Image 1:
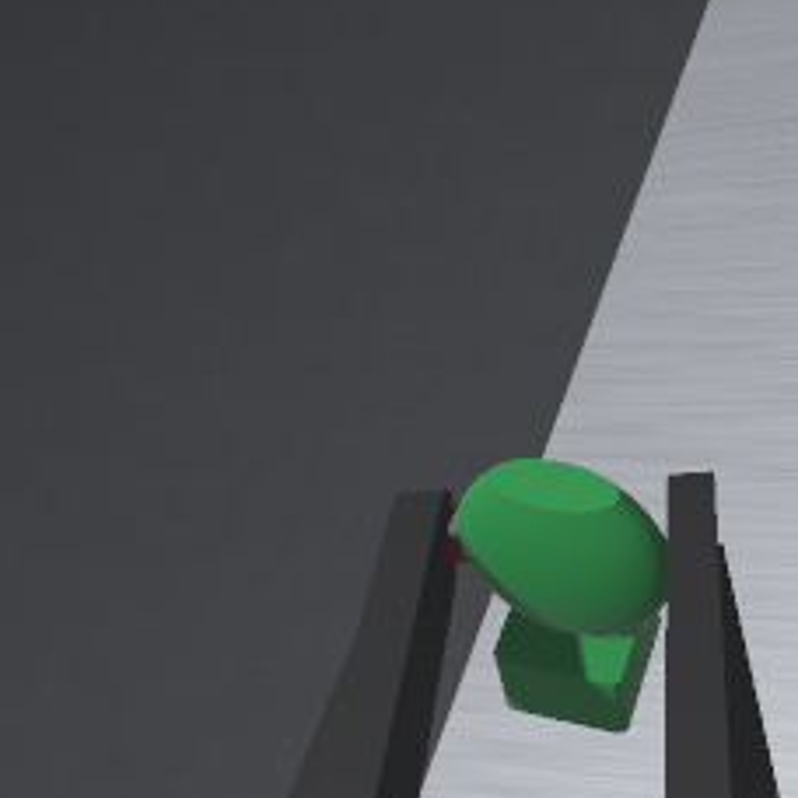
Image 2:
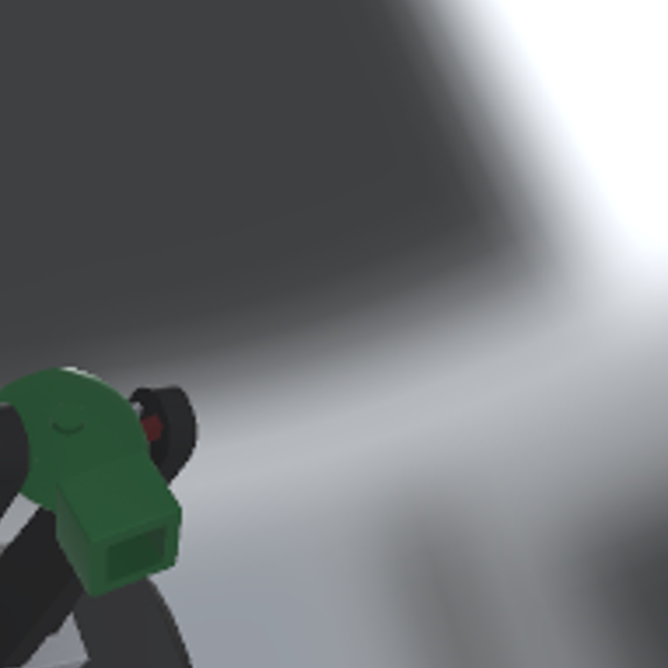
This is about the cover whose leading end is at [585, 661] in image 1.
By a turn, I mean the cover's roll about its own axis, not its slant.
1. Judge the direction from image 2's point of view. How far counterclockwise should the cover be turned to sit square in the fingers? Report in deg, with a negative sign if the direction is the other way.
-17

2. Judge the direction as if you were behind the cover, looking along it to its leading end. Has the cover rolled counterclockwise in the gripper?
No
